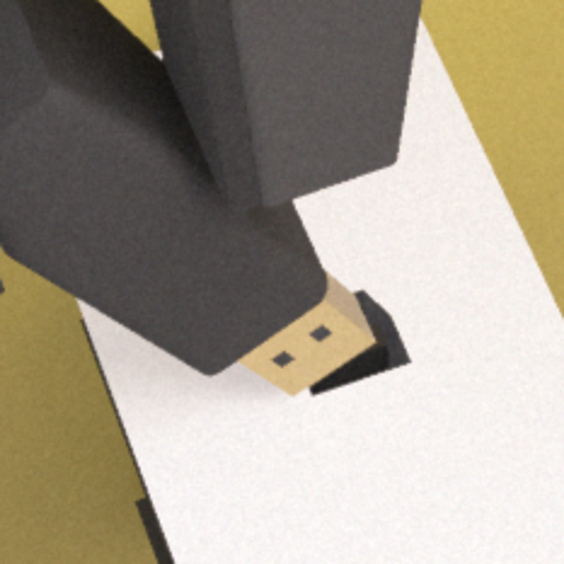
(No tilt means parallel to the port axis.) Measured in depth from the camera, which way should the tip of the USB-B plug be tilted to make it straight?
Toward the camera
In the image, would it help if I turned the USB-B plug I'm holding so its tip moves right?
No
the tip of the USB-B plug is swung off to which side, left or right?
right
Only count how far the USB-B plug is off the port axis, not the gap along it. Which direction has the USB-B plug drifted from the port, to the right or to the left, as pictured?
It has drifted to the left.
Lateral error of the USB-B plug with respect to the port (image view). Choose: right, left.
Left
